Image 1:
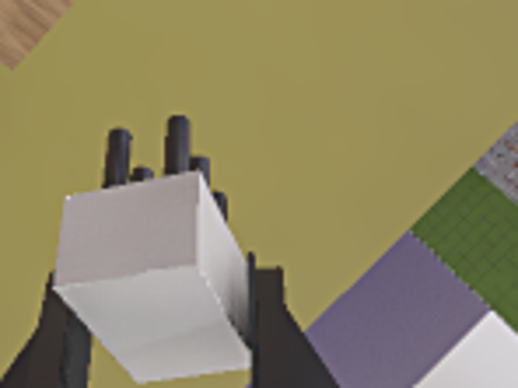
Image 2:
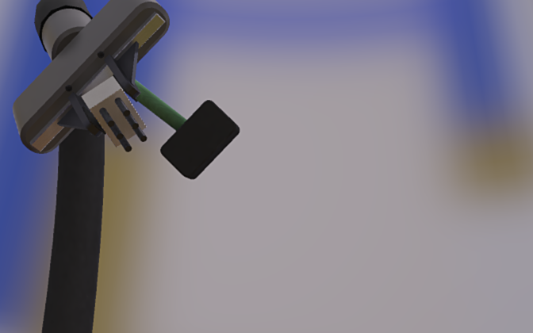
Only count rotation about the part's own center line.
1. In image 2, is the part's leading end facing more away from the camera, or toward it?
toward
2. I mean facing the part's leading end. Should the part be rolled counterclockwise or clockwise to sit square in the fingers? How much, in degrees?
15 degrees counterclockwise
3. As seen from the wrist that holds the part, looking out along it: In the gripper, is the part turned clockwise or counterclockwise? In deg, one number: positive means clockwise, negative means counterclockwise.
-15
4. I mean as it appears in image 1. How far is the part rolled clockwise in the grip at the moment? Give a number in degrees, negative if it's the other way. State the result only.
-15
